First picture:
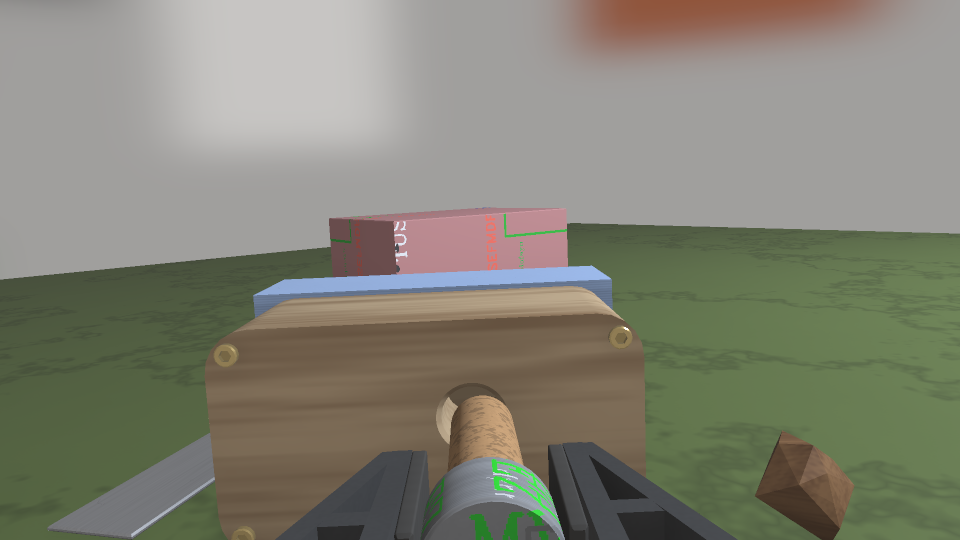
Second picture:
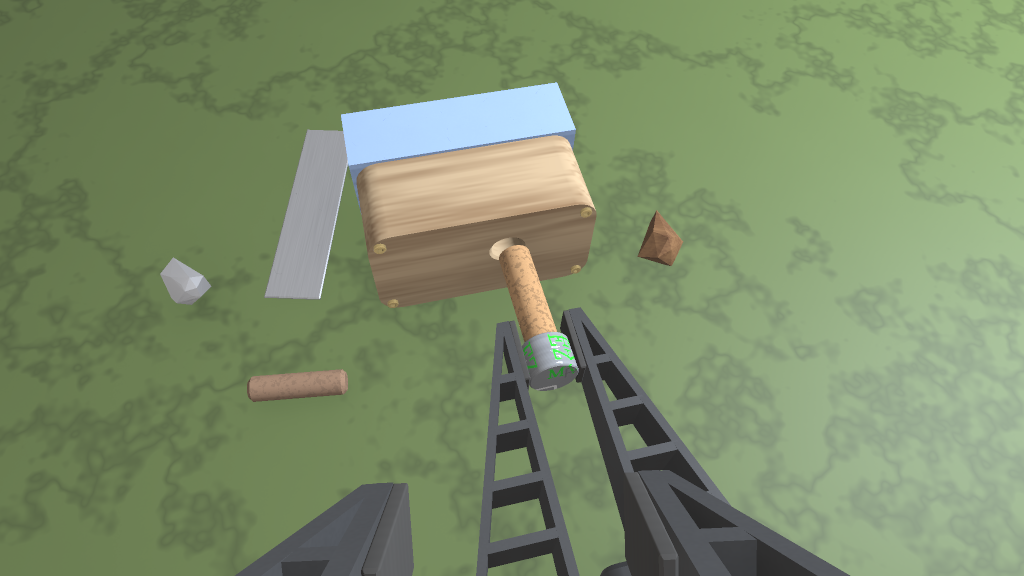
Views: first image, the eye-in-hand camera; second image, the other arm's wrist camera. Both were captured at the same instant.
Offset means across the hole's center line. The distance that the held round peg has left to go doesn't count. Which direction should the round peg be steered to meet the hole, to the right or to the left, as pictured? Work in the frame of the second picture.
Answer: It should be steered to the left.

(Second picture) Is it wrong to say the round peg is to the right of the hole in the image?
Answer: No

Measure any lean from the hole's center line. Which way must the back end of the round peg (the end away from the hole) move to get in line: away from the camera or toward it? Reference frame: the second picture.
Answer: Away from the camera

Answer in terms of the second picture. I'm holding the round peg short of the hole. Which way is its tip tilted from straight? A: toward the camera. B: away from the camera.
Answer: B

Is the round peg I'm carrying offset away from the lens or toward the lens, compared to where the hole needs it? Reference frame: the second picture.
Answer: It's offset away from the lens.
